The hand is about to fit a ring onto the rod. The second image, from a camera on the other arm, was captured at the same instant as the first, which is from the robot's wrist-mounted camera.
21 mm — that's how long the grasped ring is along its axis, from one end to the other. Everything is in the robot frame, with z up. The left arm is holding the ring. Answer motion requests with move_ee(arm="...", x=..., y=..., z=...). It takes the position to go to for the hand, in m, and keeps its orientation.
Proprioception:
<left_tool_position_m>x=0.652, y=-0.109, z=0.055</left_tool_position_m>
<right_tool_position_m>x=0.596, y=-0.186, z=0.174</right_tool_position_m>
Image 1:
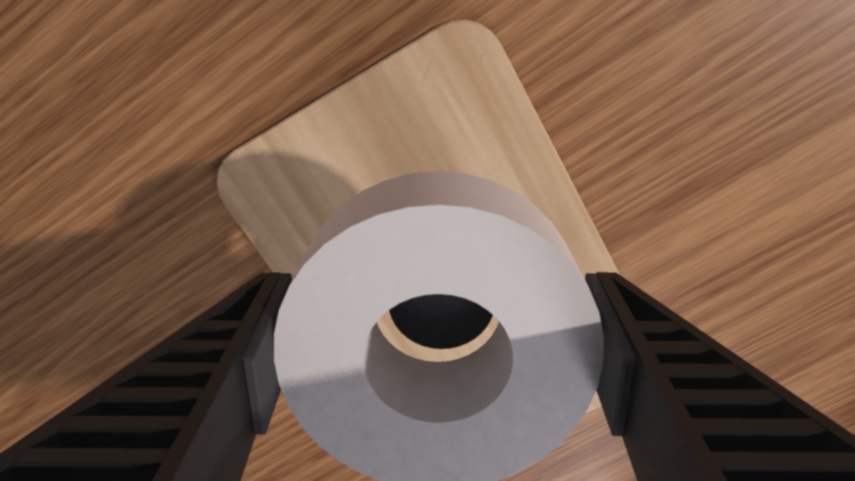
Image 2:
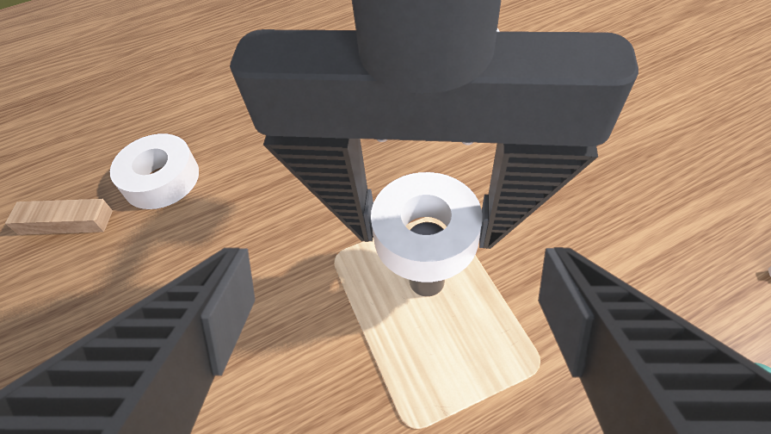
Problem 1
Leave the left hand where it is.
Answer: move_ee(arm="left", x=0.652, y=-0.109, z=0.055)
